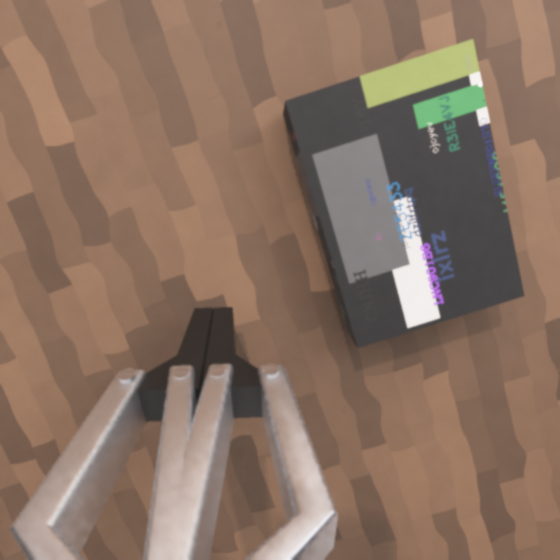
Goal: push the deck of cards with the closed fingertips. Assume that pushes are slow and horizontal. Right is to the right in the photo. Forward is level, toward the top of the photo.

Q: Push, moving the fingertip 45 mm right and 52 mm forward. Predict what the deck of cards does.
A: It slides, and turns clockwise by about 15° (seen from above).
